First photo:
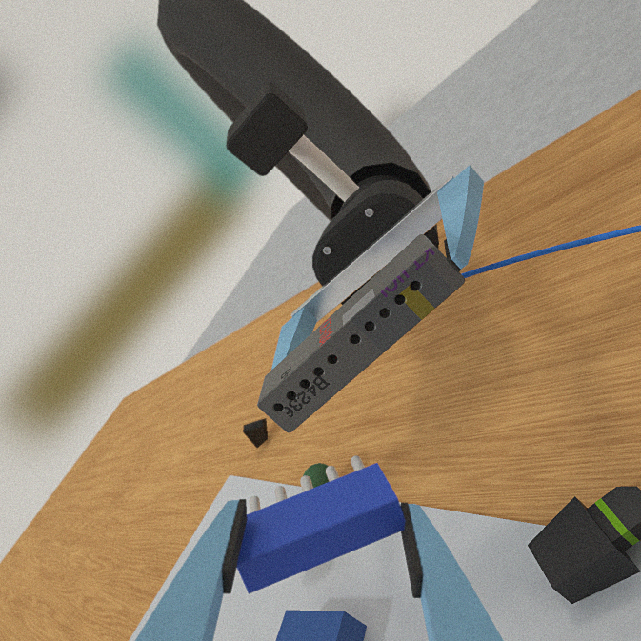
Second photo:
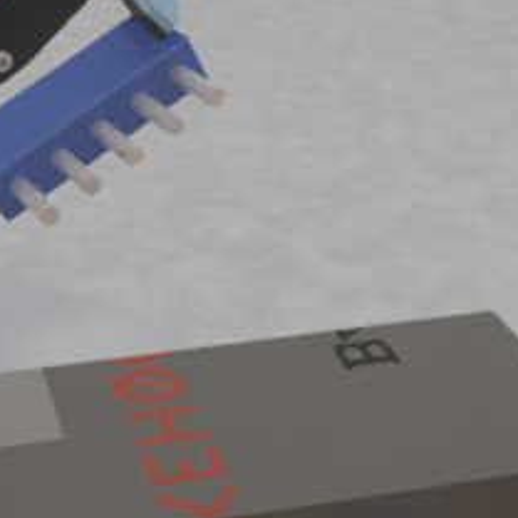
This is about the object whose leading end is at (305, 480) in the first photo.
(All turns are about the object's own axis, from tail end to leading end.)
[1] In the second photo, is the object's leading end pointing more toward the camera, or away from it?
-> toward
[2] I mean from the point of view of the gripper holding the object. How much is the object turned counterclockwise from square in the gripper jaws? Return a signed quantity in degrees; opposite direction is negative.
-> 19.3
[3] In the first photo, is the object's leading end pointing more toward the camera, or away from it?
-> away
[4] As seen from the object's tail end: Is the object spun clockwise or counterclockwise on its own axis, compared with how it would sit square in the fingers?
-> counterclockwise
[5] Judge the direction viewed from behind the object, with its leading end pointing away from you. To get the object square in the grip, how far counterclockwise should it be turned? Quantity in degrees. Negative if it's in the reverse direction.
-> -19.3
